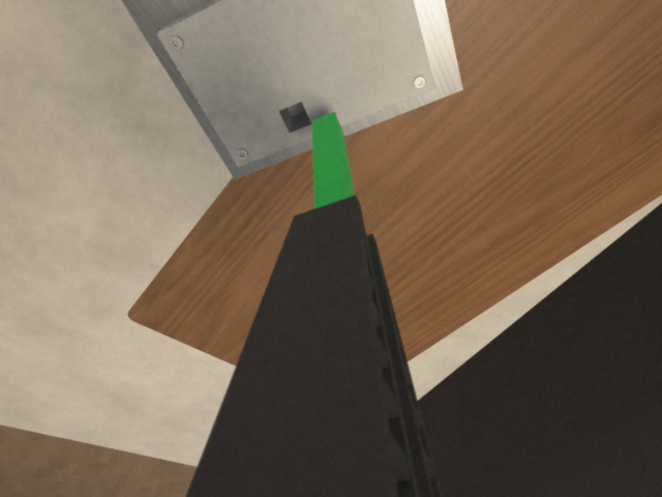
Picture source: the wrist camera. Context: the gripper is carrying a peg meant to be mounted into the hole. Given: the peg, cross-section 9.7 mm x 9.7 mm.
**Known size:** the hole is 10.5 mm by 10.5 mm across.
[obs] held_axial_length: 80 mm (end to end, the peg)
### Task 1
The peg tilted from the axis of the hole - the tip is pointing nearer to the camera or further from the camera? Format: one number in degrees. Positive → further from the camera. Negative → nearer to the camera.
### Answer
1

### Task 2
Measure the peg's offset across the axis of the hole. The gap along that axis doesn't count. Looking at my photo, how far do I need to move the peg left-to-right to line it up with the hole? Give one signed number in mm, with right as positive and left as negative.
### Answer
-13.5 mm

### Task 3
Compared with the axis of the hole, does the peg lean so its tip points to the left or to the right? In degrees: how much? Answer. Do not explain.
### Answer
1° left

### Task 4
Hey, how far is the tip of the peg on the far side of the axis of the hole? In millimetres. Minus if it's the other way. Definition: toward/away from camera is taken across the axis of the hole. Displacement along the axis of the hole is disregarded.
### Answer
-1.5

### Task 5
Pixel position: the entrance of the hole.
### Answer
(295, 117)

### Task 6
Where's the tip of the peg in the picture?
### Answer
(328, 127)

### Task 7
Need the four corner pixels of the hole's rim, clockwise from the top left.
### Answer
(278, 111), (301, 101), (311, 124), (289, 133)

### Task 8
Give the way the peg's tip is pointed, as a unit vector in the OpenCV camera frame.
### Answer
[-0.04, -0.61, 0.79]

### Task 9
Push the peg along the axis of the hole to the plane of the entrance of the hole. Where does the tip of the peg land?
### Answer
(327, 116)

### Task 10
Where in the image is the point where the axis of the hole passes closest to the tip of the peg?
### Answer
(294, 128)

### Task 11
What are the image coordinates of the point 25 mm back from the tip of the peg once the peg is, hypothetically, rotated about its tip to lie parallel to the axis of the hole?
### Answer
(329, 155)
